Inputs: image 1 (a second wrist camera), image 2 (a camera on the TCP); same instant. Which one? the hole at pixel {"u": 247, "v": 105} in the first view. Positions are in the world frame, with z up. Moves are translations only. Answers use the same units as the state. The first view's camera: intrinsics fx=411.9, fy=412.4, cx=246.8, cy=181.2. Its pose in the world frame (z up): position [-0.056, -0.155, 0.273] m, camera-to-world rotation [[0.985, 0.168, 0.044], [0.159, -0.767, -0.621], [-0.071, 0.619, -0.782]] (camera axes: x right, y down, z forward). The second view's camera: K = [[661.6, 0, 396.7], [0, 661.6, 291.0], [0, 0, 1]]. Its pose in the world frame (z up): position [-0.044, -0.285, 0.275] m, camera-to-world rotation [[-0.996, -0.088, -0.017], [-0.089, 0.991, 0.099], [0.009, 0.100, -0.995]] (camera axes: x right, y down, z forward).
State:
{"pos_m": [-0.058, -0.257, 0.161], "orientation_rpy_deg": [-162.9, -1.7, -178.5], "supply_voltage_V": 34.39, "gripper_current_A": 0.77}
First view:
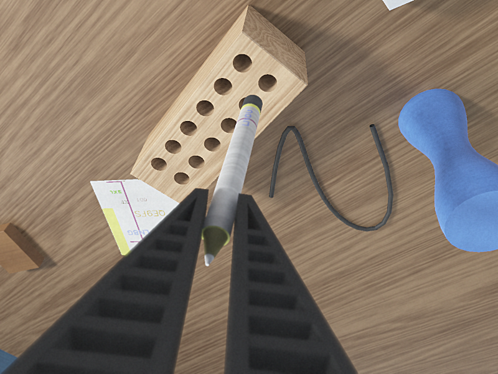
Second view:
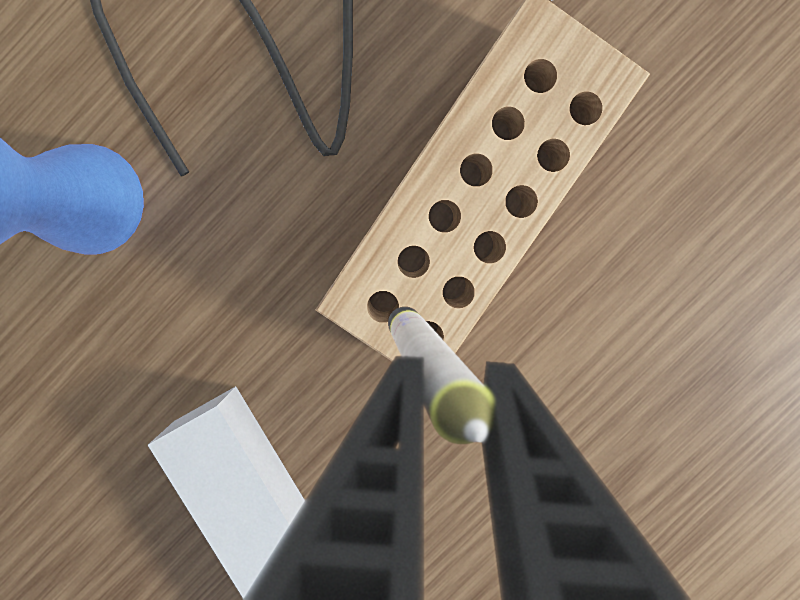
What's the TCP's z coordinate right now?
0.161

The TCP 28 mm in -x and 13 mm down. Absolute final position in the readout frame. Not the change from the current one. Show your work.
Now at [-0.058, -0.257, 0.161]
Move by [-0.028, 0.000, -0.013]
x: -0.058 - 0.028 = -0.086
y: -0.257 + 0.000 = -0.257
z: 0.161 - 0.013 = 0.148
So: [-0.086, -0.257, 0.148]

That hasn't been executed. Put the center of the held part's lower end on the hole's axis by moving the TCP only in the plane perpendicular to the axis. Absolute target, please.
[-0.060, -0.274, 0.161]
